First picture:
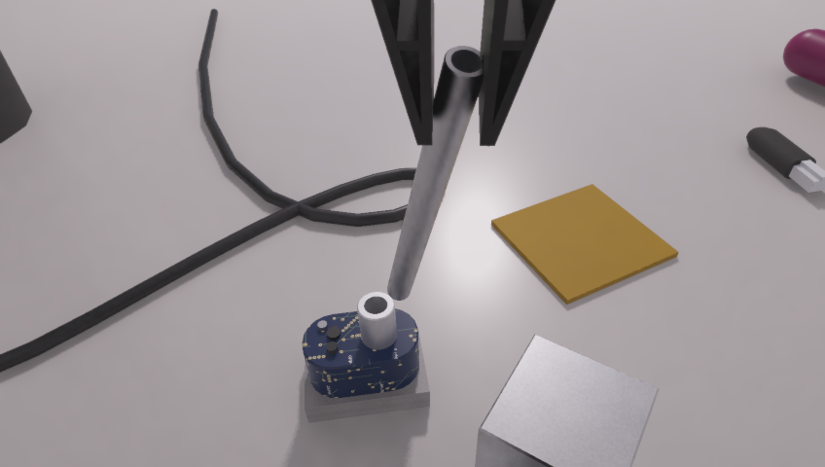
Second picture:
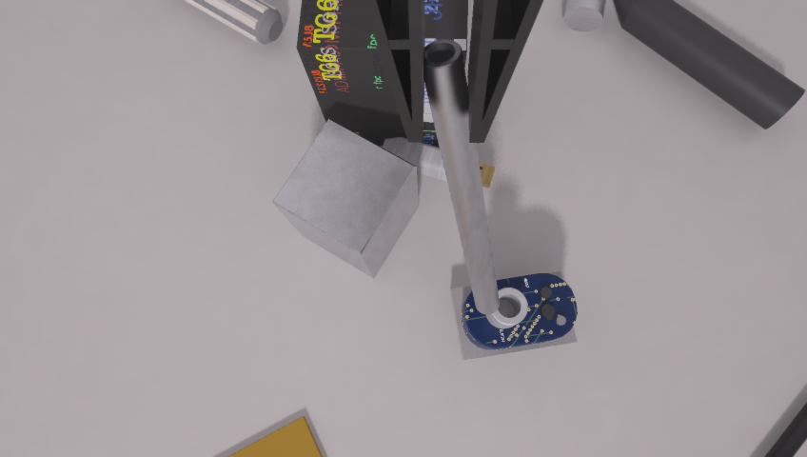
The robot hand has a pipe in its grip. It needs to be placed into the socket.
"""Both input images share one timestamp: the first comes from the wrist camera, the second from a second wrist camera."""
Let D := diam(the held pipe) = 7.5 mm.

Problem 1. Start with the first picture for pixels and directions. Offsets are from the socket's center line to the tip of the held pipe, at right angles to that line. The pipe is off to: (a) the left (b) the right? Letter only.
b

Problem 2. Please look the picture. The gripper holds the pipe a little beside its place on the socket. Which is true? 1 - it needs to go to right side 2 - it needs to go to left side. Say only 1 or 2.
2

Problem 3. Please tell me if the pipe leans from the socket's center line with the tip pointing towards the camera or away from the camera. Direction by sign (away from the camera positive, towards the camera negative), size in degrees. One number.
21

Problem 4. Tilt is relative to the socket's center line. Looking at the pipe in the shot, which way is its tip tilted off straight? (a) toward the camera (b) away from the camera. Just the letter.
b

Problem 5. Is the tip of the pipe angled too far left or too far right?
Too far left

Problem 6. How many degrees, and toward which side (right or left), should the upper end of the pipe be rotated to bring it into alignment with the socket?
7° to the left

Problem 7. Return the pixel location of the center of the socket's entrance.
[375, 305]

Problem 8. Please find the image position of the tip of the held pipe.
[398, 289]

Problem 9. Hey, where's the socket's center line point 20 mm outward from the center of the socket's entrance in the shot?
[371, 260]

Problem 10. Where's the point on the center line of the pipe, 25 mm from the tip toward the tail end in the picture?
[409, 253]

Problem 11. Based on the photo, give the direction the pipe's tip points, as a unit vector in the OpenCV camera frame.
[-0.14, 0.48, 0.87]

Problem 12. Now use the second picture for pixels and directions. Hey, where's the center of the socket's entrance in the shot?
[509, 306]

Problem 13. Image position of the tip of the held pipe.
[487, 303]

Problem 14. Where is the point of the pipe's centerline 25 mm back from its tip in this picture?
[479, 263]

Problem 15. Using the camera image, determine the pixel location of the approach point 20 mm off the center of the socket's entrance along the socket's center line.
[519, 297]

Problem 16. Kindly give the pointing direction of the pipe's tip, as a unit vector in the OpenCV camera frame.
[0.21, 0.55, 0.81]

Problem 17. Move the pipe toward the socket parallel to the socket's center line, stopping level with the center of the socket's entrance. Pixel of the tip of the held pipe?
[485, 306]

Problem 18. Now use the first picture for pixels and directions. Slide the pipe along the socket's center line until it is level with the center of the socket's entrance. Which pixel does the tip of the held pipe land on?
[399, 304]

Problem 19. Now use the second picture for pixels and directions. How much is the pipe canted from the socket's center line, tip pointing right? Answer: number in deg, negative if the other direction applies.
10

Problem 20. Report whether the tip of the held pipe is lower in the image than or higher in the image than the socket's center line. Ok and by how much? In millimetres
0.1 mm lower
